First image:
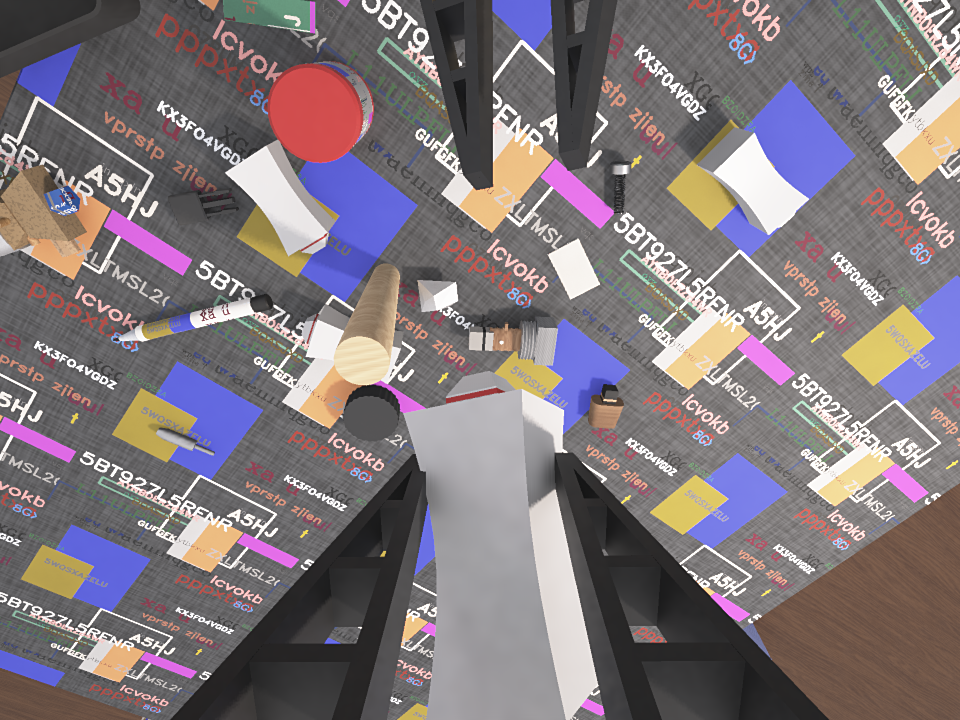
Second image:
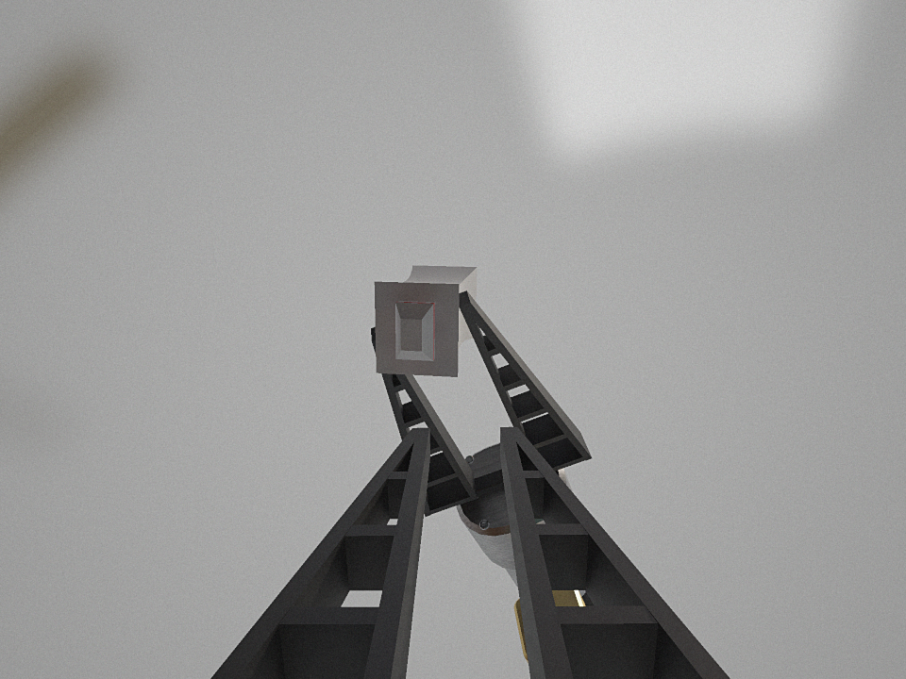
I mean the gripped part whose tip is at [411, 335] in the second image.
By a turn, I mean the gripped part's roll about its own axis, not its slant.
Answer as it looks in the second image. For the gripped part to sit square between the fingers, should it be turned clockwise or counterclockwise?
Counterclockwise
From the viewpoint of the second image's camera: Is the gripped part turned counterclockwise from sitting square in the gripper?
No
